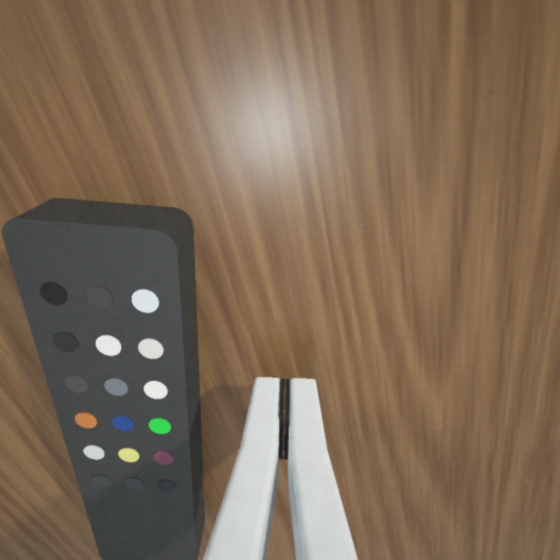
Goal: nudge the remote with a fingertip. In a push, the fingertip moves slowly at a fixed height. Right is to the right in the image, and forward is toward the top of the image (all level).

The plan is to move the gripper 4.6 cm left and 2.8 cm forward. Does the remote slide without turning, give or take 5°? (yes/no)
no

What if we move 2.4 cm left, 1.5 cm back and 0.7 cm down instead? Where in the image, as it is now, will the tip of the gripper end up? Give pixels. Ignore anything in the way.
[218, 413]
